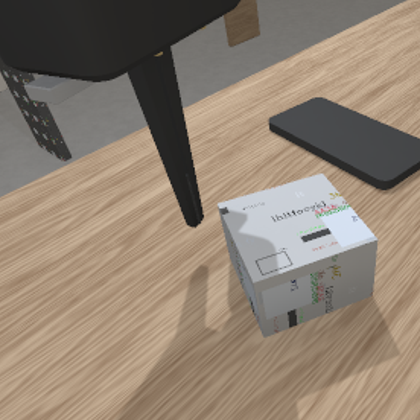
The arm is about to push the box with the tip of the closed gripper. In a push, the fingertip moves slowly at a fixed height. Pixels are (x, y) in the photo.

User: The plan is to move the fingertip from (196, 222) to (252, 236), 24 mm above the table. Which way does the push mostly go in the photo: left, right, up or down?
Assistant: right

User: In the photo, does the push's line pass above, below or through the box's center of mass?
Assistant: Through it

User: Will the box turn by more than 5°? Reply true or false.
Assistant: false
